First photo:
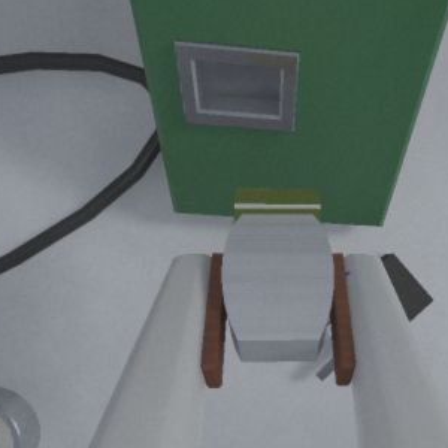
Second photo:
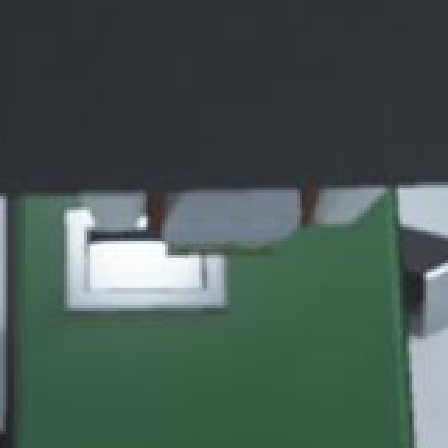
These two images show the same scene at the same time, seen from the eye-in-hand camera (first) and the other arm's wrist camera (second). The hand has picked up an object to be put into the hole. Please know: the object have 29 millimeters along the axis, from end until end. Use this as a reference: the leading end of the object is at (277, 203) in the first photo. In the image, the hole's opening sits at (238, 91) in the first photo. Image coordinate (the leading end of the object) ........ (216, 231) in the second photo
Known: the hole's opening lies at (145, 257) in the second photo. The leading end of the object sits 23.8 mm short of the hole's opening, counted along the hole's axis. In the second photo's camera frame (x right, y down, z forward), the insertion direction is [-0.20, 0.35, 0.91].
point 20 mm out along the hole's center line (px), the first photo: (228, 156)
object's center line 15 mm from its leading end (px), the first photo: (278, 273)
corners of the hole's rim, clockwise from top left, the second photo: (88, 229), (201, 228), (203, 286), (89, 287)
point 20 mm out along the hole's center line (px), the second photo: (147, 201)
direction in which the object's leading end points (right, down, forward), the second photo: [-0.25, 0.29, 0.92]
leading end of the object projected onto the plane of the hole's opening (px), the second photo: (208, 295)
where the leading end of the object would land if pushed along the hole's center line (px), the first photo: (282, 124)
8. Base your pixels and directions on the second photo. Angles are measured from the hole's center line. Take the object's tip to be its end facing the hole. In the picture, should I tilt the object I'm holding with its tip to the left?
No
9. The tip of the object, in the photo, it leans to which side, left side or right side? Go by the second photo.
left
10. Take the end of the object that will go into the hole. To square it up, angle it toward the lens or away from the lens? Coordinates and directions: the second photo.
Toward the lens
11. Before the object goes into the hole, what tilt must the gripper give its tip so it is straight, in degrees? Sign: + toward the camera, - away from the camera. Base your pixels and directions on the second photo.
+4°
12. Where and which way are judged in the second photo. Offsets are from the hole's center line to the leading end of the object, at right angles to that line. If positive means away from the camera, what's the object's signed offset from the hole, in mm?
-5.1 mm
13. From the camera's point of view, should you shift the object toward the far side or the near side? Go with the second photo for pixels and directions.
The far side
